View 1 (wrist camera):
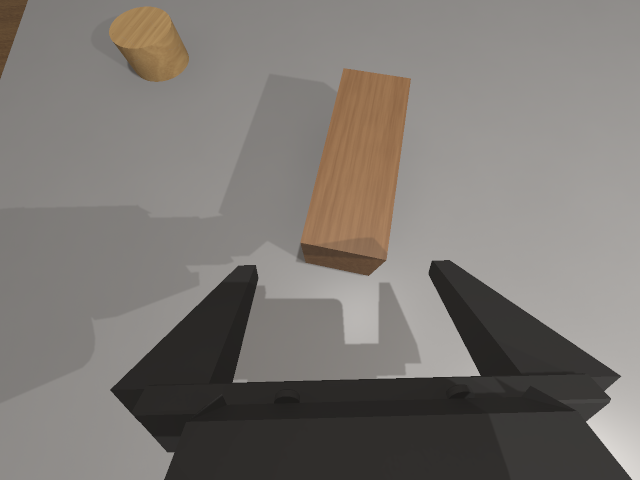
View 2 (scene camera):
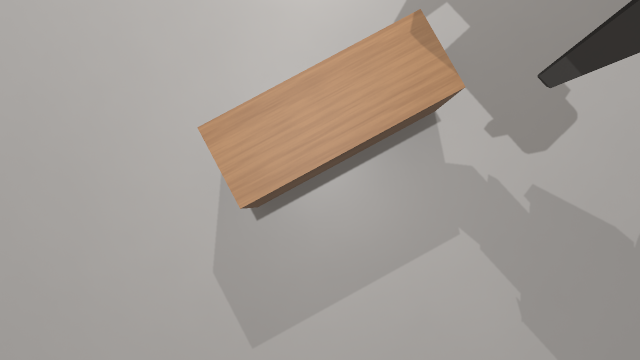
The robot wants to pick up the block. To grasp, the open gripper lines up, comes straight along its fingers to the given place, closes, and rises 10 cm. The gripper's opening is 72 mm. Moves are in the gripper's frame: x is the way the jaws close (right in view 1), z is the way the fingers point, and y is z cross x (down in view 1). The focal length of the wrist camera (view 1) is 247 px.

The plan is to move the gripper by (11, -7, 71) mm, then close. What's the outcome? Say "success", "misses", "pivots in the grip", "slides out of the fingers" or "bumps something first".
success

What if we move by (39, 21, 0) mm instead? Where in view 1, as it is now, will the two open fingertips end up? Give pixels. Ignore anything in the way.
(348, 304) and (503, 300)

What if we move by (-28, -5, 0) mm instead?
(187, 263) and (364, 259)

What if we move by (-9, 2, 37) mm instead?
(254, 231) and (386, 228)
